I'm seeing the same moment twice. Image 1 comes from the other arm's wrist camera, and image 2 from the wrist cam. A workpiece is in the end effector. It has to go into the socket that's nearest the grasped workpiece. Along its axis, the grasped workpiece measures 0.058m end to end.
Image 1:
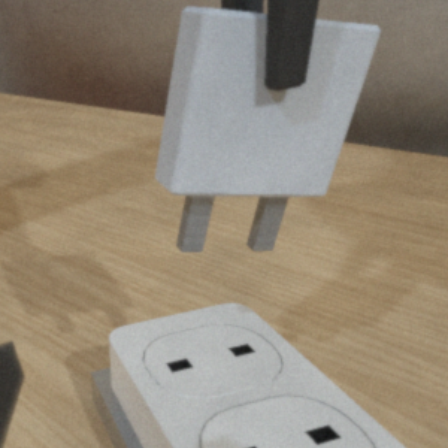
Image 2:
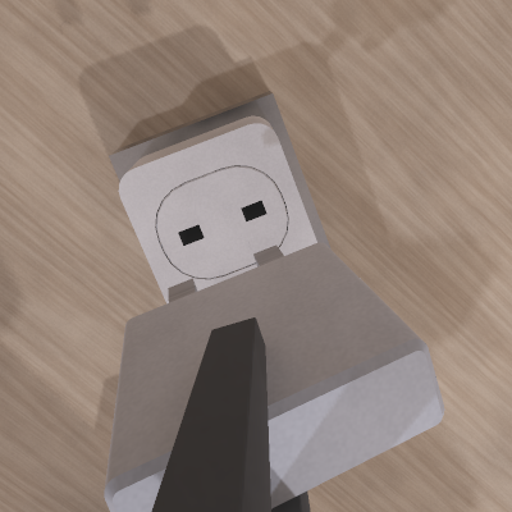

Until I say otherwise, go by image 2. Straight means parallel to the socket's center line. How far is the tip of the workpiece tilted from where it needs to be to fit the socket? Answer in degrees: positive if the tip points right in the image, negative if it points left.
-9°
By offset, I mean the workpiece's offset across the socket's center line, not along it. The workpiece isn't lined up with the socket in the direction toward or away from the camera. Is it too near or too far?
Too near
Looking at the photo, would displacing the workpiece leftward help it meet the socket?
Yes
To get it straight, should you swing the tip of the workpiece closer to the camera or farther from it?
closer
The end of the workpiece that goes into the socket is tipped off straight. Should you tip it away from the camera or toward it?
toward
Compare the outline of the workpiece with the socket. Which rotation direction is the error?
Clockwise
